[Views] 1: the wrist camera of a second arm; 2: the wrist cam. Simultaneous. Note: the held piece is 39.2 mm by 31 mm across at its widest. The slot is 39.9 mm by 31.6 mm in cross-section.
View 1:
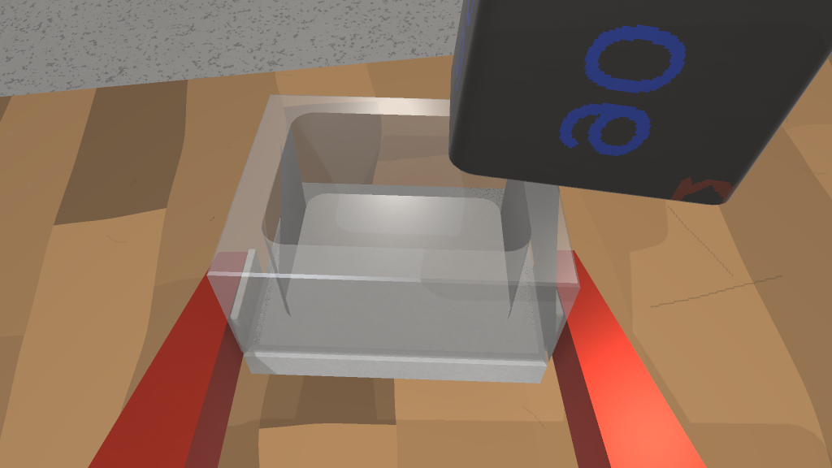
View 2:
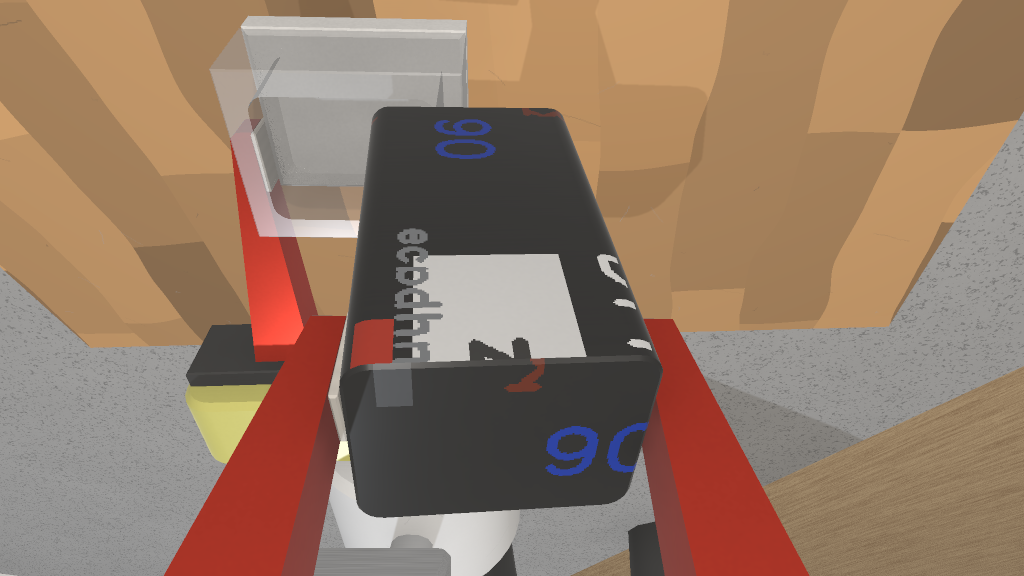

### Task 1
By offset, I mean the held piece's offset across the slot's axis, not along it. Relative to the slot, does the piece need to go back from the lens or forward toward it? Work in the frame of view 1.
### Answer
Forward toward the lens, 6.7 mm.
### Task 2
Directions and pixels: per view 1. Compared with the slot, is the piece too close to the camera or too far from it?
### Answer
Too far
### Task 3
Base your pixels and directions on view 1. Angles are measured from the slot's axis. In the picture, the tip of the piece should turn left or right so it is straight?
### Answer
right
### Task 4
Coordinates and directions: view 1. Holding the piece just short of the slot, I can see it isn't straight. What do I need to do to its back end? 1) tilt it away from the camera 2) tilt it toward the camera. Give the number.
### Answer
2
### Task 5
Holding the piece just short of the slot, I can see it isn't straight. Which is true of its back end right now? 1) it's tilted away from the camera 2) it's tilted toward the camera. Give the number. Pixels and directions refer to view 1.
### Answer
1
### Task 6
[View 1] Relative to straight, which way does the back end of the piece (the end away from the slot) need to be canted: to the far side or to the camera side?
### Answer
Camera side
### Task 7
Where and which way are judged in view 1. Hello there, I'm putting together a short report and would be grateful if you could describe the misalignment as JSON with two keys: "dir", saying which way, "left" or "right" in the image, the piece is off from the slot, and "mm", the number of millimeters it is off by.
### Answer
{"dir": "right", "mm": 26.2}
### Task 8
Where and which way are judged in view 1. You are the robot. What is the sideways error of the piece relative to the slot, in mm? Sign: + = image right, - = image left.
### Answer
+26.2 mm
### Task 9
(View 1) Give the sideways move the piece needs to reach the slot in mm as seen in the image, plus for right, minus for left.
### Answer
-26.2 mm
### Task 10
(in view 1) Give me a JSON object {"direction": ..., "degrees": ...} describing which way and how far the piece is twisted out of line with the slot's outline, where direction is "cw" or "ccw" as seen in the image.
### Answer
{"direction": "cw", "degrees": 2}
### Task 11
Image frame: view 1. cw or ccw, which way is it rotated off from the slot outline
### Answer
cw
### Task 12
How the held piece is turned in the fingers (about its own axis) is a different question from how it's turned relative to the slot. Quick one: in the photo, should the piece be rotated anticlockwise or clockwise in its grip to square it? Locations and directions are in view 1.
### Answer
It should be rotated anticlockwise in its grip.
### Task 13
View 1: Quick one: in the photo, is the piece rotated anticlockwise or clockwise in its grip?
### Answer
It's rotated clockwise in its grip.
